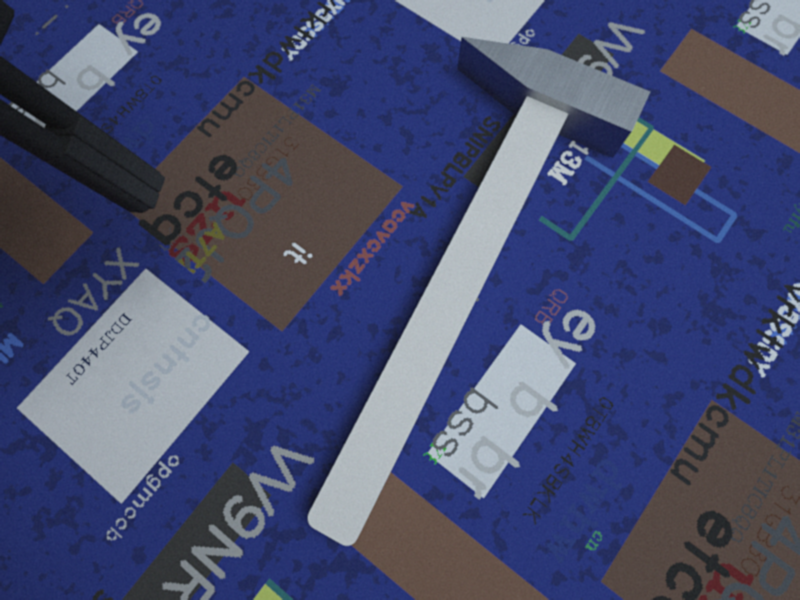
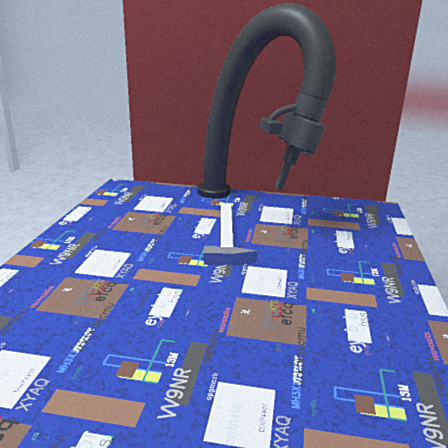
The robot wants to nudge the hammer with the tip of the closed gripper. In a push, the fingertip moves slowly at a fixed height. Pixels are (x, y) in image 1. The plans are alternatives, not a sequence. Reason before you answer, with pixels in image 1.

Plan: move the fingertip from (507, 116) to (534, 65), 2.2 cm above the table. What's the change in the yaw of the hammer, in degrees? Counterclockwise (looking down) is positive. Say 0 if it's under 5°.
Center of mass: (546, 121)
Looking along the push, its line passes 1.9 cm left of the center of mass.
Pushing on the left turns it clockwise.
Answer: -23

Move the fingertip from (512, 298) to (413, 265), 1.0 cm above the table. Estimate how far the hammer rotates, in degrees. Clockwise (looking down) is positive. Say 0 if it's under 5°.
Center of mass: (546, 121)
Looking along the push, its line passes 10.2 cm left of the center of mass.
Pushing on the left turns it clockwise.
Answer: 22

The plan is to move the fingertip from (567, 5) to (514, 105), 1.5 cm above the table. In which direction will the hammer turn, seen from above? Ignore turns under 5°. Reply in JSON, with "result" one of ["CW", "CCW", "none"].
Center of mass: (546, 121)
Looking along the push, its line passes 2.0 cm right of the center of mass.
Pushing on the right turns it counterclockwise.
Answer: {"result": "CCW"}

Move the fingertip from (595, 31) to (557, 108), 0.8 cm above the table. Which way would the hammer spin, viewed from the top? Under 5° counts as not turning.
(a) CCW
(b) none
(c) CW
Center of mass: (546, 121)
Looking along the push, its line passes 0.2 cm left of the center of mass.
That leaves almost no lever to turn it.
Answer: b

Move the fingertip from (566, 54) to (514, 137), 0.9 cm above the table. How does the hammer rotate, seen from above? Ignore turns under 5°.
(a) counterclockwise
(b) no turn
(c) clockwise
Center of mass: (546, 121)
Looking along the push, its line passes 1.1 cm right of the center of mass.
Pushing on the right turns it counterclockwise.
Answer: a

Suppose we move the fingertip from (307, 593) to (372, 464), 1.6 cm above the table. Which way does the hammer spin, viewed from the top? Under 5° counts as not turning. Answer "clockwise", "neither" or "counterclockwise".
Center of mass: (546, 121)
The line of the push goes through the center of mass.
That leaves almost no lever to turn it.
Answer: neither
